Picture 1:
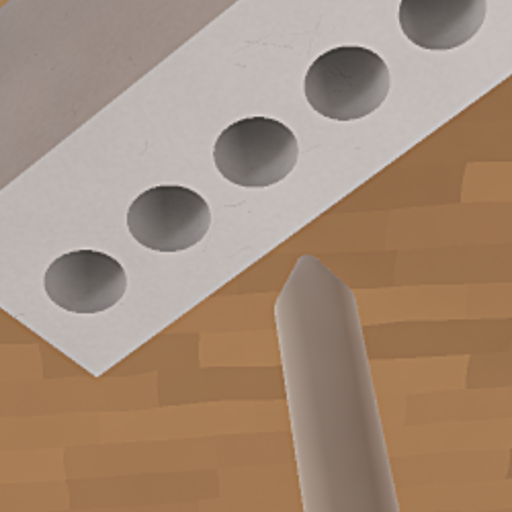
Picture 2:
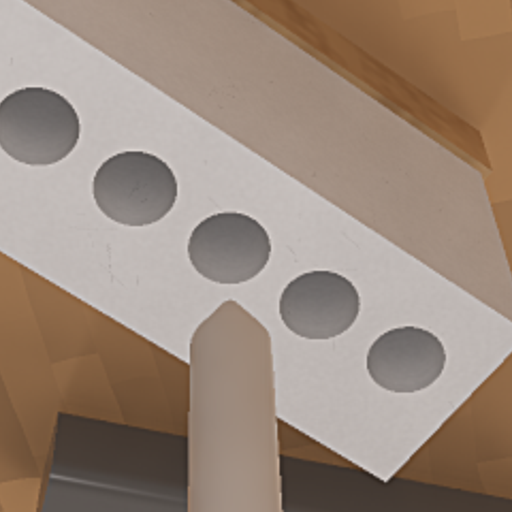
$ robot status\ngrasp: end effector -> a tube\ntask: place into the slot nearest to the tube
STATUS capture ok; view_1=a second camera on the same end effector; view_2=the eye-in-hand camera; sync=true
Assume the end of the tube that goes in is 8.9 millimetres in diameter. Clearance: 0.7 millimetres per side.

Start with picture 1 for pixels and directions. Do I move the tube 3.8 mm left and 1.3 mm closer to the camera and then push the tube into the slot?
Yes. It's already straight, so go ahead.
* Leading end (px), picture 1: (307, 262)
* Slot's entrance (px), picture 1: (256, 152)
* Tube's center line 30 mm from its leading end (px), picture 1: (340, 452)
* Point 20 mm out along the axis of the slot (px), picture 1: (271, 255)
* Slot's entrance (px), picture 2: (229, 248)
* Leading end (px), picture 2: (230, 308)
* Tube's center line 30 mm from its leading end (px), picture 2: (233, 470)
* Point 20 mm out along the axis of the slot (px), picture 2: (231, 335)
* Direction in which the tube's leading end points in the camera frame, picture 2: [-0.02, -0.52, 0.85]
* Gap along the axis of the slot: 20.6 mm
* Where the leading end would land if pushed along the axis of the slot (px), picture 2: (228, 220)
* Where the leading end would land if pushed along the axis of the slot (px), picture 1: (288, 156)
